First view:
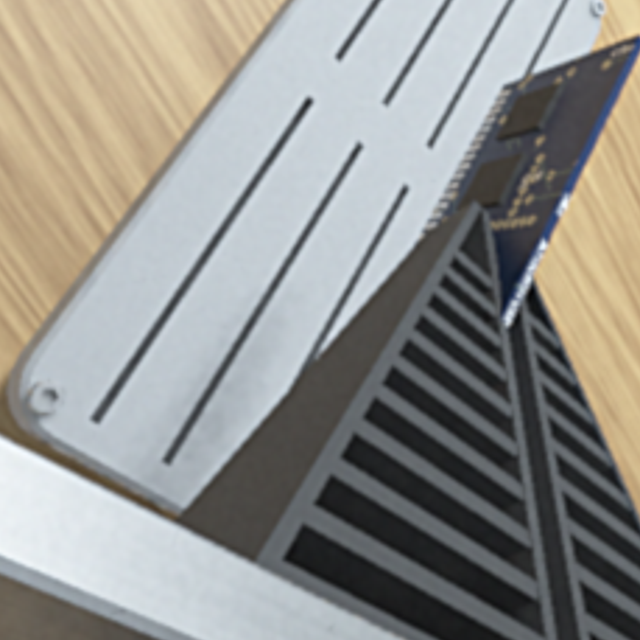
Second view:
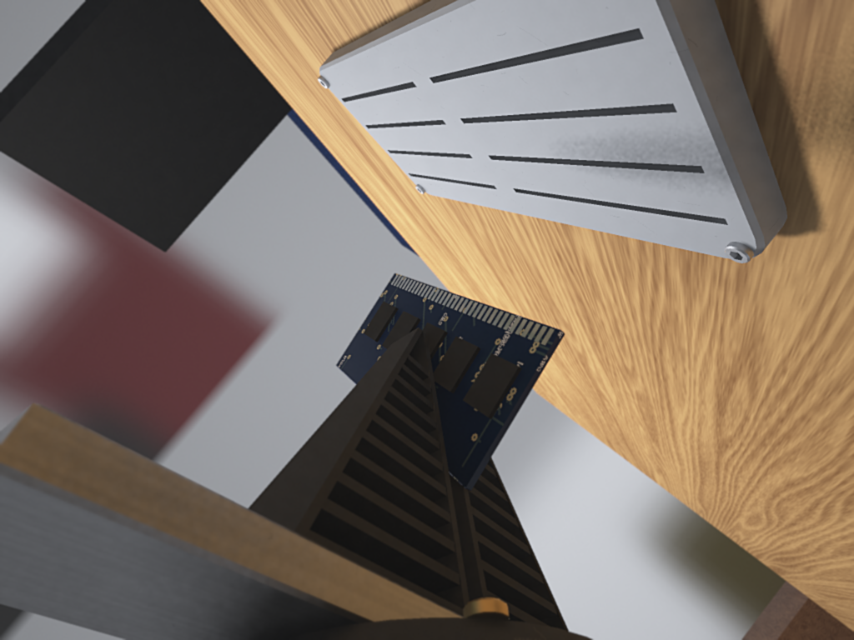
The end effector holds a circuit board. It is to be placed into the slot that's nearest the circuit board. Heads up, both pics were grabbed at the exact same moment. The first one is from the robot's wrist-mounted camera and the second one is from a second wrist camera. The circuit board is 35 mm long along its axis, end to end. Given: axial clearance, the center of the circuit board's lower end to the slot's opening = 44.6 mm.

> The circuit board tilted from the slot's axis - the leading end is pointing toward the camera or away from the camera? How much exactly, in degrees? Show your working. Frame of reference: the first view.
If it were straight, the circuit board would be seen about 37° from end-on
It's seen about 29° from end-on
Its back end leans 37 - 29 = 8° toward the camera, so its leading end points away from the camera
Final answer: 8 degrees away

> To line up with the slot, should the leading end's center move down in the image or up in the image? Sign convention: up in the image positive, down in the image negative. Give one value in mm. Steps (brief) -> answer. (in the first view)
Leading end at (408, 263), slot at (273, 286)
Gap along the axis ≈ 44.6 mm
Pushed straight in, it lands at (273, 277)
Its miss has a component of 8.5 px up in the image
Scale that way ≈ 5.08 px/mm
Offset = 8.5 / 5.08 = 1.7 mm
Final answer: -1.7

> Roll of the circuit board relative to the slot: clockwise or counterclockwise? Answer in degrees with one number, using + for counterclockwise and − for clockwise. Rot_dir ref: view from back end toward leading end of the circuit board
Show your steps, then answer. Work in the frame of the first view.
Across its leading end, its midline runs from (291, 472) to (502, 94)
Matched to the slot, that would run from (287, 470) to (505, 97)
So it's rolled about 1° counterclockwise
Final answer: 1
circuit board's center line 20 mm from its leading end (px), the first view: (476, 256)
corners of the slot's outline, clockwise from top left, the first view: (355, 144), (361, 150), (173, 459), (164, 454)
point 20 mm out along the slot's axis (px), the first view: (327, 281)
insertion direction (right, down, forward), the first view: [-0.67, 0.13, 0.73]
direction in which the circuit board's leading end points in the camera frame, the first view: [-0.56, 0.12, 0.82]
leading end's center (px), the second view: (458, 295)
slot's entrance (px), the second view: (569, 162)
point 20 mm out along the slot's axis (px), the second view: (520, 220)
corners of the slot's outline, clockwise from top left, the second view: (490, 155), (695, 165), (698, 173), (493, 159)
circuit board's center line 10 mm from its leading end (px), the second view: (438, 328)
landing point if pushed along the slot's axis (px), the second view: (568, 164)

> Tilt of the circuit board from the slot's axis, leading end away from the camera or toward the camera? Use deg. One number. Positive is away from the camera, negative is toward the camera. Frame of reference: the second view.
1

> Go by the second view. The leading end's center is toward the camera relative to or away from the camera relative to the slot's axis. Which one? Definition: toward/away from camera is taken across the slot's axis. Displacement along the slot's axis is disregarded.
away
